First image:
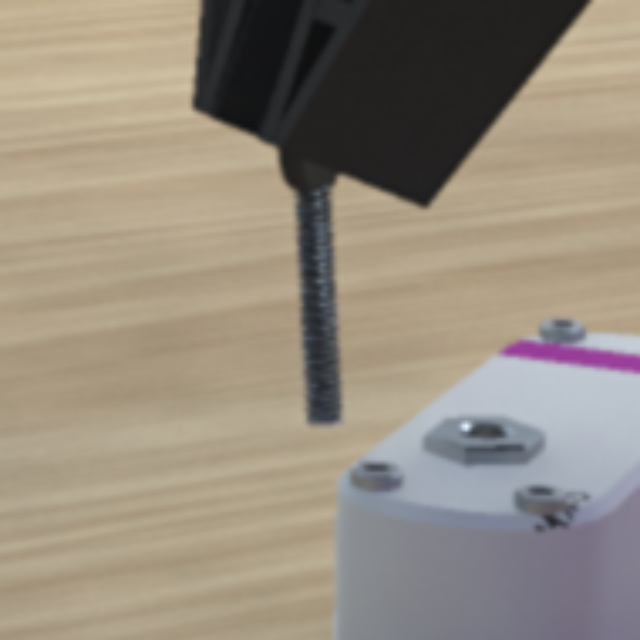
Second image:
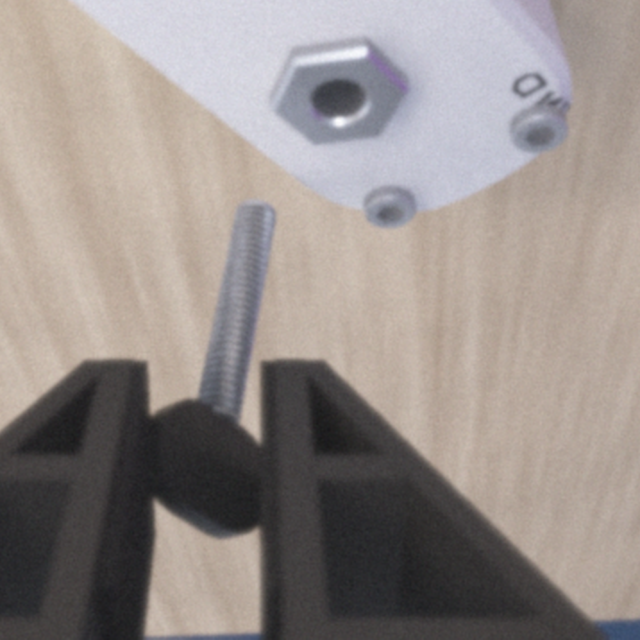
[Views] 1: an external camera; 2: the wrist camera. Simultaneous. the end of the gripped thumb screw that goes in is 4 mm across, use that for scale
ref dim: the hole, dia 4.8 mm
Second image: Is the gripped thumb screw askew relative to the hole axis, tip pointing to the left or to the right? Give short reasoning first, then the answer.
Tip at [256, 211]
30 mm back along its center line: [198, 510]
If it were straight, that would be at [257, 515]
The difference has a component of 58.7 px to the left
At about 13.11 px/mm, that's 58.7 / 13.11 = 4.5 mm
Its back end leans asin(4.5 / 30) = 9° that way, so its tip points to the right
Answer: right
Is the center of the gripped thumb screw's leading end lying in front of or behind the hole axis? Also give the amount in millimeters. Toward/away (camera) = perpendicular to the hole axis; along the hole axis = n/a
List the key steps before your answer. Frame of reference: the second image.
The second image: tip at [256, 211], hole at [339, 102]
The first image: tip at [324, 423], hole at [484, 430]
Let g be the gap along the axis, d the offset away from the second image's camera, and s the offset to the right in the second image
s ≈ -7.8 mm
In the second image it looks 9.7 mm out along the axis: 0.7 g + 0.71 d + 0.04 s = 9.7
In the first image it looks 0.1 mm out along the axis: 0.96 g - 0.16 d - 0.23 s = 0.1
Solving: g = 0.5 mm, d = 13.6 mm
Answer: behind, 13.6 mm
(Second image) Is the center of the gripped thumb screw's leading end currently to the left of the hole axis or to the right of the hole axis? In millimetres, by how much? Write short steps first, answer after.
Tip at [256, 211], hole at [339, 102]
Gap along the axis ≈ 0.4 mm
Pushed straight in, it lands at [256, 208]
Its miss has a component of 86.0 px to the left
Scale that way ≈ 11.07 px/mm
Offset = 86.0 / 11.07 = 7.8 mm
Answer: left, 7.8 mm
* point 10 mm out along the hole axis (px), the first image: [488, 330]
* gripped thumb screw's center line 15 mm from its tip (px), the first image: [316, 266]
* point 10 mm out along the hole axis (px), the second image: [345, 190]
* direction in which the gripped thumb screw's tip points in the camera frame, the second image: [0.15, -0.72, 0.68]
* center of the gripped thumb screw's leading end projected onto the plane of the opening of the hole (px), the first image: [324, 427]
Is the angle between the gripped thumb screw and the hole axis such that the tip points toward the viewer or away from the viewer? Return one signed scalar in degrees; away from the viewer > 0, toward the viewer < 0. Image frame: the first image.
-8
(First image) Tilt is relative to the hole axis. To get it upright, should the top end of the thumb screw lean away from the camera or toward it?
toward
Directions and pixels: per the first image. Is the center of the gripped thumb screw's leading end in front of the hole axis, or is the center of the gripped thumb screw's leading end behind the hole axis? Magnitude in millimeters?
in front, 0.8 mm
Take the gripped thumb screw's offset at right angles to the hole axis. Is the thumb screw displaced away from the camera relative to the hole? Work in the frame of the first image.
No
